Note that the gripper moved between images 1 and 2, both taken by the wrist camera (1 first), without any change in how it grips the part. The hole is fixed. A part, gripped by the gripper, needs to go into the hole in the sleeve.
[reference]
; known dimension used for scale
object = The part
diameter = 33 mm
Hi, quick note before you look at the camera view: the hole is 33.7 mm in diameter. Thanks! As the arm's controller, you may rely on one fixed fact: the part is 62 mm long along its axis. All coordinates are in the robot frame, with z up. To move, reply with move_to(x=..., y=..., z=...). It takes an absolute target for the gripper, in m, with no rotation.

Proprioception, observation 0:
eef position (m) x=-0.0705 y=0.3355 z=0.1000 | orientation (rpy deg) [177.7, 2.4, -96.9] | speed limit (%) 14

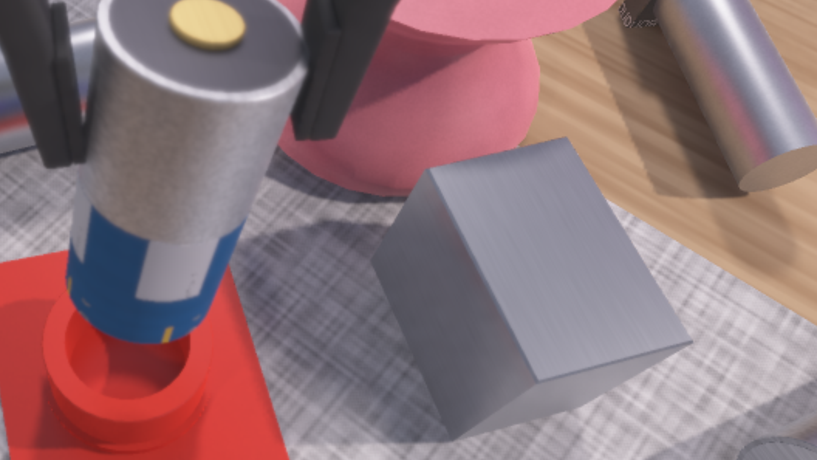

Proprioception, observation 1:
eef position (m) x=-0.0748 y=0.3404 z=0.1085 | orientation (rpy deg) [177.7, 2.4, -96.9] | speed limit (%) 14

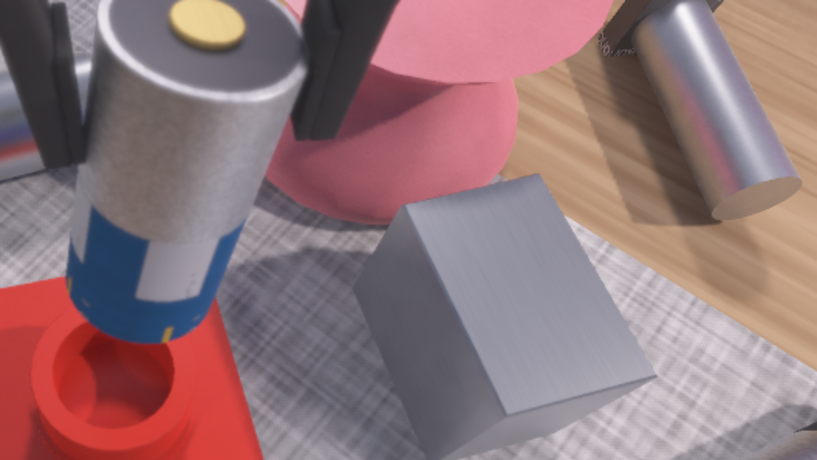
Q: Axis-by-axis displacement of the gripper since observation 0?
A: x=-0.0043 y=0.0049 z=0.0085

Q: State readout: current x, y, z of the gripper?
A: x=-0.0748 y=0.3404 z=0.1085

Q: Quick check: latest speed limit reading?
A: 14%
